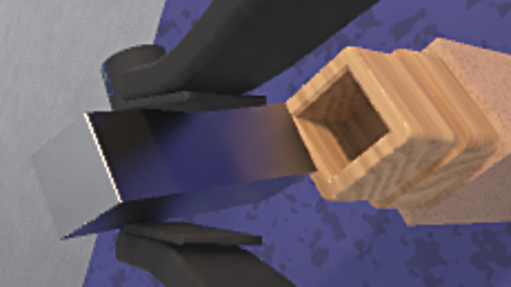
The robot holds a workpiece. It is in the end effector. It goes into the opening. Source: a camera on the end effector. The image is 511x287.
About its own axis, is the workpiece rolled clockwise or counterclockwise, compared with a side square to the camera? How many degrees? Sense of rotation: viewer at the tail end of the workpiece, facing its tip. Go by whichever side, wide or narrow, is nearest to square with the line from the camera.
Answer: counterclockwise, 20°
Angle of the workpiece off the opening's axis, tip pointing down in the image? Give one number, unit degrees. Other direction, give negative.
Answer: -5
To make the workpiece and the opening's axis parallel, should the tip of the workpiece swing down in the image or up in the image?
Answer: down
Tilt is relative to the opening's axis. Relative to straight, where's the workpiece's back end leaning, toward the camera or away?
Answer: It's leaning toward the camera.
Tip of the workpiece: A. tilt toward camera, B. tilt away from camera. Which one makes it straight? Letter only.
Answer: A
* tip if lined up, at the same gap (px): (308, 120)
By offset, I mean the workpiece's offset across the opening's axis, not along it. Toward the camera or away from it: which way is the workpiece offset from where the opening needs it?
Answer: Away
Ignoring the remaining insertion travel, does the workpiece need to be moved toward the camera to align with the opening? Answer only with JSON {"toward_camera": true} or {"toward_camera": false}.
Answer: {"toward_camera": true}
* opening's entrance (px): (338, 123)
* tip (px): (272, 153)
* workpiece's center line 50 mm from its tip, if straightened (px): (120, 144)
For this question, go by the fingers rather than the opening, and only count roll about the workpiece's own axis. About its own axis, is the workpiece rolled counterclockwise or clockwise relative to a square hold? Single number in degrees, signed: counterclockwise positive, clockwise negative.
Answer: 27
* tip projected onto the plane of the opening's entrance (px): (302, 154)
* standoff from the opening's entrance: 12 mm
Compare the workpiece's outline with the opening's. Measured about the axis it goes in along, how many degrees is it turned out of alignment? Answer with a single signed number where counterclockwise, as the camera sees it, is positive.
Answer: -10 degrees
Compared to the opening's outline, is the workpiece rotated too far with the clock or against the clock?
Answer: with
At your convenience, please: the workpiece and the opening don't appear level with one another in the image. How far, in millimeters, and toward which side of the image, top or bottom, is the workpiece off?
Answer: Toward the bottom, 8 mm
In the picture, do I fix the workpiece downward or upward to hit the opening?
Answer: Fix it upward in the picture.
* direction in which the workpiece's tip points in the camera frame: [0.70, -0.05, 0.71]
